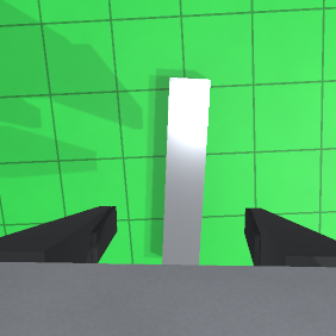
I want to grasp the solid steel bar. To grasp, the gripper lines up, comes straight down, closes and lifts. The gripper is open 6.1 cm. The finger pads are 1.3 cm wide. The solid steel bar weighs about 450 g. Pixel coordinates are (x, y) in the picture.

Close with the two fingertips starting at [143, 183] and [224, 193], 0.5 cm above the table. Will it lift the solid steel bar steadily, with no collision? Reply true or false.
true
